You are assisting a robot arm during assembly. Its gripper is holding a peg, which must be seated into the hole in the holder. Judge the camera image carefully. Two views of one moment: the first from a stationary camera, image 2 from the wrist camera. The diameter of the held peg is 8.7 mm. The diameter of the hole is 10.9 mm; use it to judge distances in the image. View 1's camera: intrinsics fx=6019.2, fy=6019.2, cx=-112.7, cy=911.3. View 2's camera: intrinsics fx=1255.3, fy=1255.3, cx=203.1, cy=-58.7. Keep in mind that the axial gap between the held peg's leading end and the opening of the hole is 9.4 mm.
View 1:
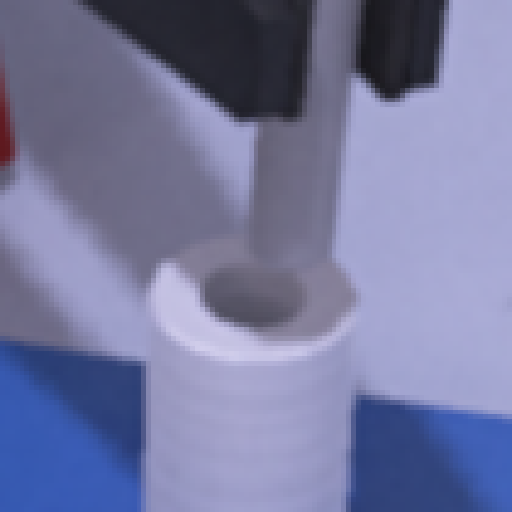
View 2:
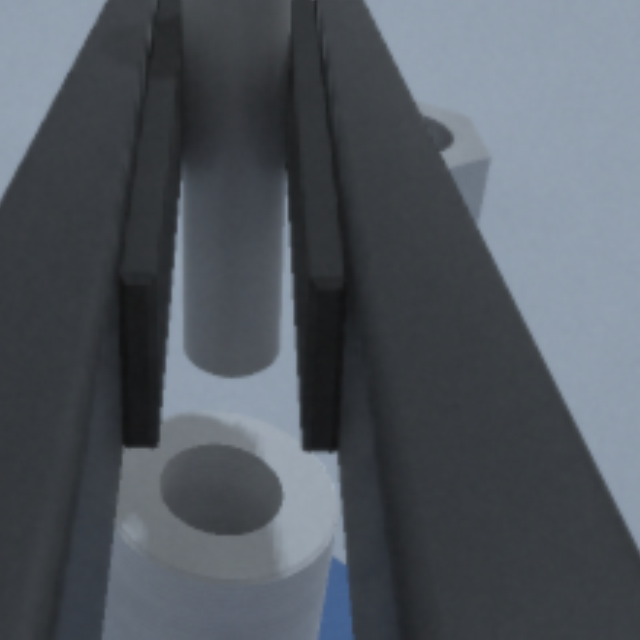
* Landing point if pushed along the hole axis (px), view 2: [220, 437]

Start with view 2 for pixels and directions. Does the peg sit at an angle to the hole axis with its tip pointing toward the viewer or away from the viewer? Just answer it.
Away

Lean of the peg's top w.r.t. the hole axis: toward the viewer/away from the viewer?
Toward
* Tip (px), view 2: [231, 350]
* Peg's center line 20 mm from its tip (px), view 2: [234, 158]
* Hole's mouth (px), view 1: [253, 294]
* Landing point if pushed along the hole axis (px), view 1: [285, 330]
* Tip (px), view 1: [288, 252]
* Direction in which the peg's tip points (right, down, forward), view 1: [-0.05, 0.80, 0.60]
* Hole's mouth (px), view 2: [221, 487]

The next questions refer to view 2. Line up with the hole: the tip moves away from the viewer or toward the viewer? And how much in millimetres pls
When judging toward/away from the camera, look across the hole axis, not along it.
6.4 mm toward

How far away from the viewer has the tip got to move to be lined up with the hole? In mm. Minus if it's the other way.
-6.4

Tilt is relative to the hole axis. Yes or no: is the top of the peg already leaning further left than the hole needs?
yes

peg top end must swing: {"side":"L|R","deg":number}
{"side":"R","deg":5.2}
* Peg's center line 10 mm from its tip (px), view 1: [298, 162]
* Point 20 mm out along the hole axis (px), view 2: [247, 290]
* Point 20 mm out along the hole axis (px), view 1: [260, 128]

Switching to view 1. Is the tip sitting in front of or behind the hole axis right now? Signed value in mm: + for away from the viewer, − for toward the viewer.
-5.5

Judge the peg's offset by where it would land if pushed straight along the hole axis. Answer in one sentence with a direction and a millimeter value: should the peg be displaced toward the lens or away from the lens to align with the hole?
It should be displaced 5.5 mm away from the lens.
